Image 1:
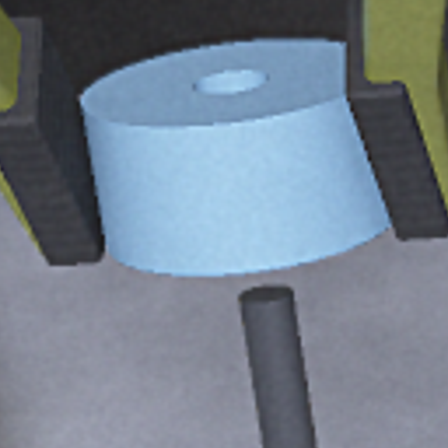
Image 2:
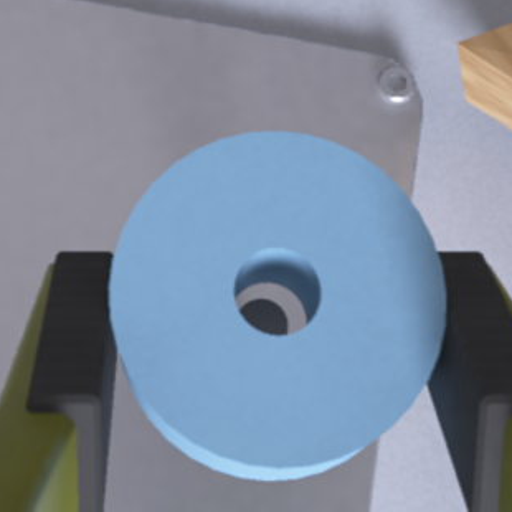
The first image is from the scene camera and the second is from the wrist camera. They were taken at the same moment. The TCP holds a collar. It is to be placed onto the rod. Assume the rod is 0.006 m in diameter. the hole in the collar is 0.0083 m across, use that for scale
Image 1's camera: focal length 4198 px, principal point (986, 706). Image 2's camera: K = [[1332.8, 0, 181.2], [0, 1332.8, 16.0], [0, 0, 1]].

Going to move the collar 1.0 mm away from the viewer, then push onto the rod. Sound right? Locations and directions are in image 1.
Yes. It's already straight, so go ahead.
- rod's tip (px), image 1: (265, 293)
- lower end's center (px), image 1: (254, 228)
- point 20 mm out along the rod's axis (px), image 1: (237, 117)
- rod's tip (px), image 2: (261, 325)
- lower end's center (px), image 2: (267, 322)
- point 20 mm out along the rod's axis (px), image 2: (273, 289)
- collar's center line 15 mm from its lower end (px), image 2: (276, 294)
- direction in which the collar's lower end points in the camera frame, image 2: [0.00, 0.39, 0.92]
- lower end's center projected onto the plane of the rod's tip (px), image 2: (262, 334)
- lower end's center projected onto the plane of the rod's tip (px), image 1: (265, 296)
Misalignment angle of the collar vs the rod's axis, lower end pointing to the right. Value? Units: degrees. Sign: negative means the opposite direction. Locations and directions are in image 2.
0.1
